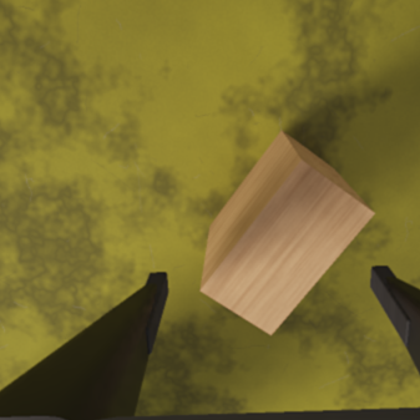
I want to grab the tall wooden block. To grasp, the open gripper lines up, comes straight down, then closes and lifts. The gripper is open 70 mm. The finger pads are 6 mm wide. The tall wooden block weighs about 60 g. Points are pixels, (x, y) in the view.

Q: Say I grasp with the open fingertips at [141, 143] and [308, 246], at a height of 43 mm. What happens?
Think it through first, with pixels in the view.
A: Way in: a finger hits the tall wooden block at [325, 258].
Answer: A finger hits the tall wooden block on the way in.
